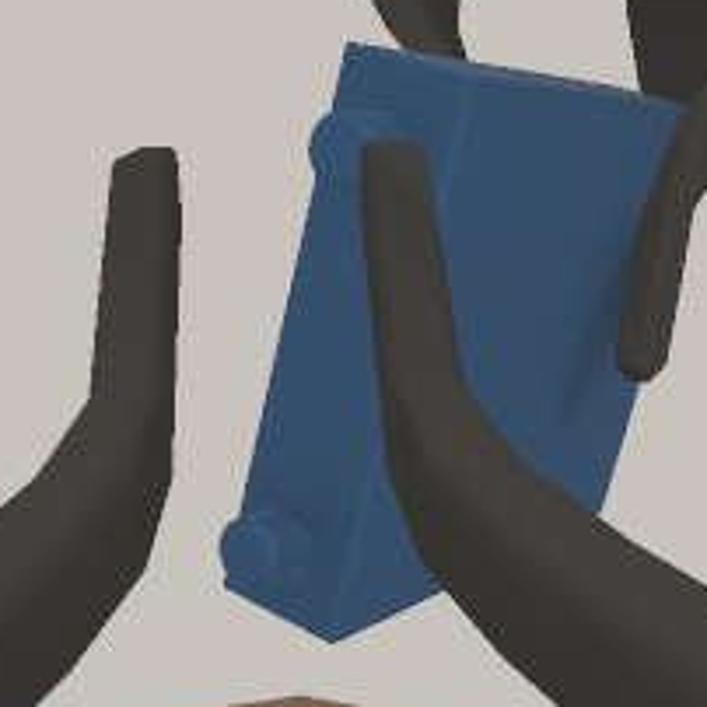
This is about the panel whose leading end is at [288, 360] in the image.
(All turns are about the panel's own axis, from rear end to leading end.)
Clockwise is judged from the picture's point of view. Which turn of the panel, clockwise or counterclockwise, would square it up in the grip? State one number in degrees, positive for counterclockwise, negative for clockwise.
16
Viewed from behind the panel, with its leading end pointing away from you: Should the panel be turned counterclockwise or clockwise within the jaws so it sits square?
Clockwise
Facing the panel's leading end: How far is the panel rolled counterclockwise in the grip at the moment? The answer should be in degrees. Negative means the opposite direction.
-16
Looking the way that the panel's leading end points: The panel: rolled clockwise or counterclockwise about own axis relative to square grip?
Counterclockwise
